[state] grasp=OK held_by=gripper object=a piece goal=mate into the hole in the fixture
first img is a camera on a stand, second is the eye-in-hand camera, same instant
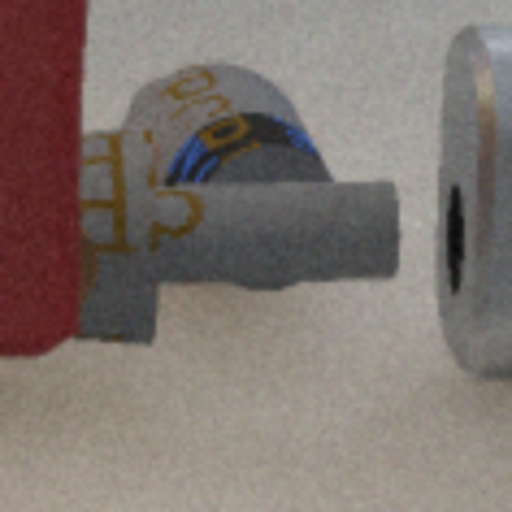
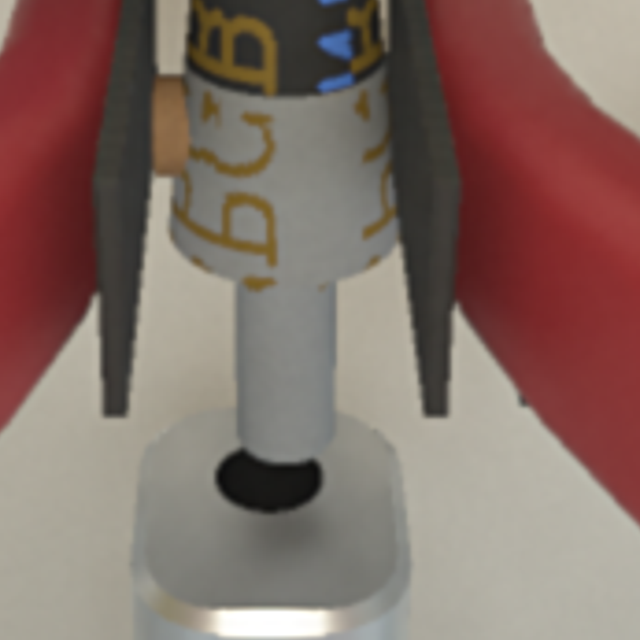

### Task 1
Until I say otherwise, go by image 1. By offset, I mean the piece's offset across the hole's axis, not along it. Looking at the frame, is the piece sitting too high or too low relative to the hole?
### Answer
Too high
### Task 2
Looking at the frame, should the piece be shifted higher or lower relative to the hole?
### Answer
Lower
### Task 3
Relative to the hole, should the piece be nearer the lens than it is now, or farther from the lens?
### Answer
Nearer
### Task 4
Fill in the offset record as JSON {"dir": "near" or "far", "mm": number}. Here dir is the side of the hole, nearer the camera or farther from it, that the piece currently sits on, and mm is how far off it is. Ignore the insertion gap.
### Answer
{"dir": "far", "mm": 1.1}
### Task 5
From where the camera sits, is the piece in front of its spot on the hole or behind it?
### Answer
behind
